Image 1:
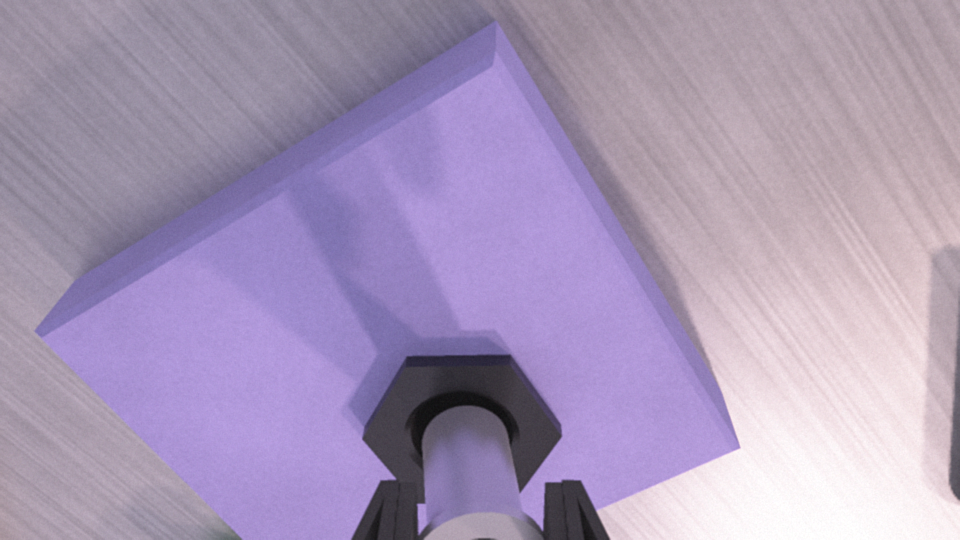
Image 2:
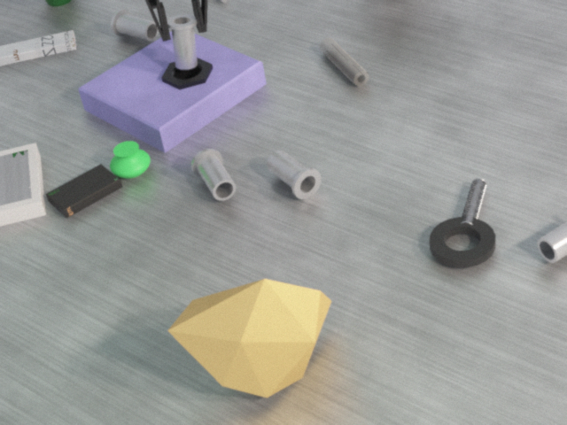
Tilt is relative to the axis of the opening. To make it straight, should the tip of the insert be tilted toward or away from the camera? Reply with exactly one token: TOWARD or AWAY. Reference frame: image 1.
TOWARD
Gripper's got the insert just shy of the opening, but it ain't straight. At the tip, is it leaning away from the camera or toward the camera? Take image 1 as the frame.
Away
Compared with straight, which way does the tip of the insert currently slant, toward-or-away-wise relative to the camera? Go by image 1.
Away from the camera
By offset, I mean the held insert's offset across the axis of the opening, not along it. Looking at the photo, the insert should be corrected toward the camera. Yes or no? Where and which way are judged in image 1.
No
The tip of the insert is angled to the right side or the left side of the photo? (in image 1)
It is angled to the left side.
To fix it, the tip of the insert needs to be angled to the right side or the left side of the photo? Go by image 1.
It needs to be angled to the right side.
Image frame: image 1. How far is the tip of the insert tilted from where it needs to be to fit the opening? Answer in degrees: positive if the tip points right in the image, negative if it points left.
-6°
